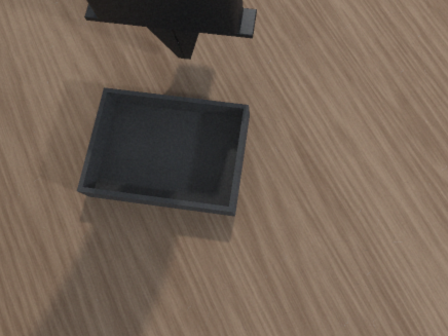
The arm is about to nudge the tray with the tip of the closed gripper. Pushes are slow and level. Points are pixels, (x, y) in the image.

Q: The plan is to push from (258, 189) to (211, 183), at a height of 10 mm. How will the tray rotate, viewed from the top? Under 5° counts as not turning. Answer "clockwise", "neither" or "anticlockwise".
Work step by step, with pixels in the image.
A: In the image, it goes mostly left.
The center of mass is at (169, 152).
The push's line passes below the center of mass.
Pushing left, below the center of mass, turns it clockwise.
Answer: clockwise
